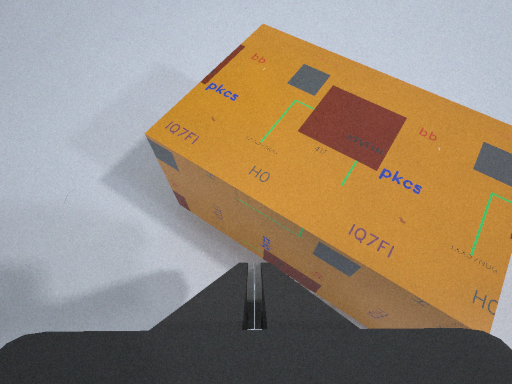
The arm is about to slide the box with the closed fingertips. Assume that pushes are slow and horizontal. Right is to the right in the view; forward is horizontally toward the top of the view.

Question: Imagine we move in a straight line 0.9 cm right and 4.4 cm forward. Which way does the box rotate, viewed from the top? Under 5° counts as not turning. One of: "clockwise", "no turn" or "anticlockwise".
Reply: clockwise

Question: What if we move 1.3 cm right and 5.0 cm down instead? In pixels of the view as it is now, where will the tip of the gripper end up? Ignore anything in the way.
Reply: [279, 297]

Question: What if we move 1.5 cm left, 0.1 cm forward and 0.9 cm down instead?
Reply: [217, 277]

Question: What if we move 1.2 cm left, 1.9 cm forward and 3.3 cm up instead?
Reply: [216, 186]

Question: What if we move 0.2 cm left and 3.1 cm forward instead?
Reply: [249, 199]
